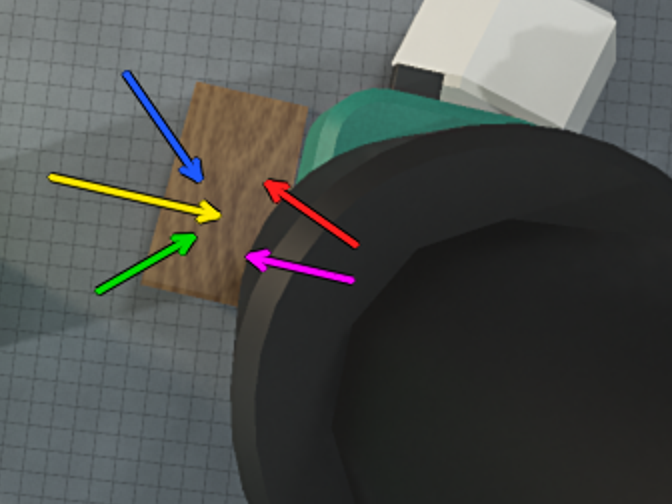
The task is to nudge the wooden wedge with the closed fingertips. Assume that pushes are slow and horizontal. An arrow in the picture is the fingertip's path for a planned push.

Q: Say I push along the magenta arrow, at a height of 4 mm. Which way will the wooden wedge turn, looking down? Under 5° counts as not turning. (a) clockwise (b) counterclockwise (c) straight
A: a
